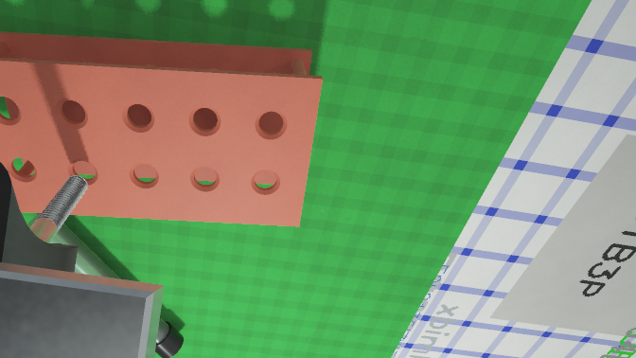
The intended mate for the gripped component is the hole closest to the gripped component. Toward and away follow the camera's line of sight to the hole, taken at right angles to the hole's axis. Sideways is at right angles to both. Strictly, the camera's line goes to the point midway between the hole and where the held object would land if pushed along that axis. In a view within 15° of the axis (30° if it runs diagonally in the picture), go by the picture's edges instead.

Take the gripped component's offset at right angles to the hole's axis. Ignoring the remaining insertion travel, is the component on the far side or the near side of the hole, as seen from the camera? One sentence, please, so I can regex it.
It is on the far side.

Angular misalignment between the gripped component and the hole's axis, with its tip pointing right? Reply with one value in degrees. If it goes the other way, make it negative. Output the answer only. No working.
2.8

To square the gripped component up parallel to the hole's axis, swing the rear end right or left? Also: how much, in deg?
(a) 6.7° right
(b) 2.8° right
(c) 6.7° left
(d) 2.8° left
b
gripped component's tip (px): (78, 183)
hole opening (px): (83, 172)
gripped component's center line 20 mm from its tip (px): (57, 211)
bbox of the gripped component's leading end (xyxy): [68, 174, 88, 191]
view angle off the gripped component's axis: 38.3°
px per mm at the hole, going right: 2.7
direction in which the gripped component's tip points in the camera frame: [0.08, -0.60, 0.79]
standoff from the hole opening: 7 mm
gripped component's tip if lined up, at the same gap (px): (77, 180)
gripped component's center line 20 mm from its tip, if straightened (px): (60, 212)
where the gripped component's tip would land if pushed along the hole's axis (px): (83, 175)
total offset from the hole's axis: 1 mm
